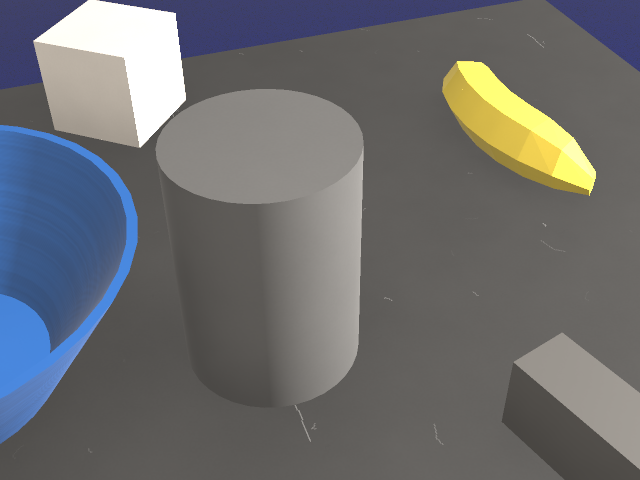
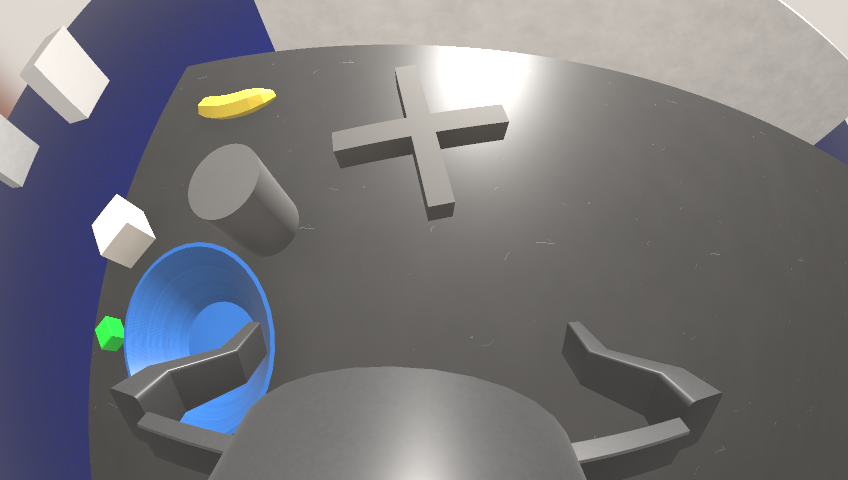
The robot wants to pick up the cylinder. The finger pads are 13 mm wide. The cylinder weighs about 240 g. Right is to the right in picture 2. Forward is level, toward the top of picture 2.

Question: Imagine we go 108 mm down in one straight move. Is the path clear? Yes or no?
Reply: Yes
